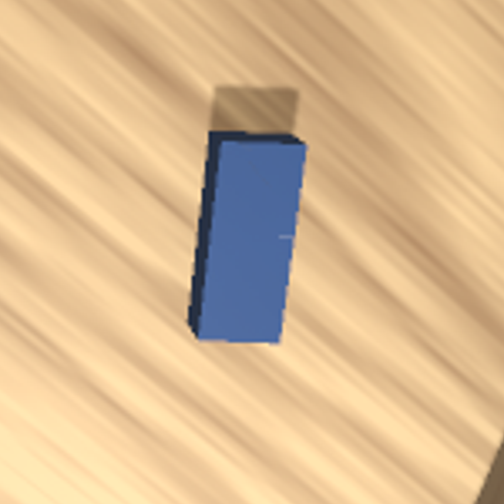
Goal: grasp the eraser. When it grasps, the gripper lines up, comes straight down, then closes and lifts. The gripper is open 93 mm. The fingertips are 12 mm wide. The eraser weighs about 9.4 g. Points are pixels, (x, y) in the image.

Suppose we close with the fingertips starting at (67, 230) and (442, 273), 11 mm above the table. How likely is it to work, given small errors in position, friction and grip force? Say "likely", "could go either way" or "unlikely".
could go either way
